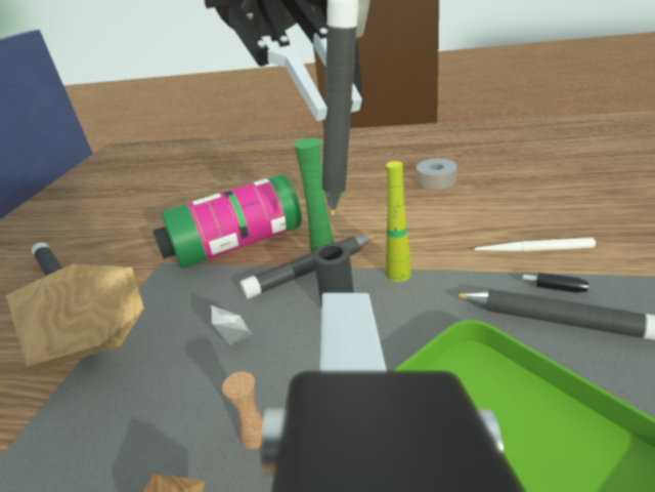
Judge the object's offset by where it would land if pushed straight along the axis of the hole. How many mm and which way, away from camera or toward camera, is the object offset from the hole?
3.6 mm toward the camera.

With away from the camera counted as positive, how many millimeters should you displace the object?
3.6 mm

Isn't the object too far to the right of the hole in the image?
Yes

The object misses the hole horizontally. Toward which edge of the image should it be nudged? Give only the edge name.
left

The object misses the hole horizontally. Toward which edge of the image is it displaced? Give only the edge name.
right

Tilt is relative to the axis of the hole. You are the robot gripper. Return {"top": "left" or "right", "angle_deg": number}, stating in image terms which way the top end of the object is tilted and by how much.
{"top": "right", "angle_deg": 8.8}

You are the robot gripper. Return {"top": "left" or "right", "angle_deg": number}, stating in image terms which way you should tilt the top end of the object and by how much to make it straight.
{"top": "left", "angle_deg": 8.8}

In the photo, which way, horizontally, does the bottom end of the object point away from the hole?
Left
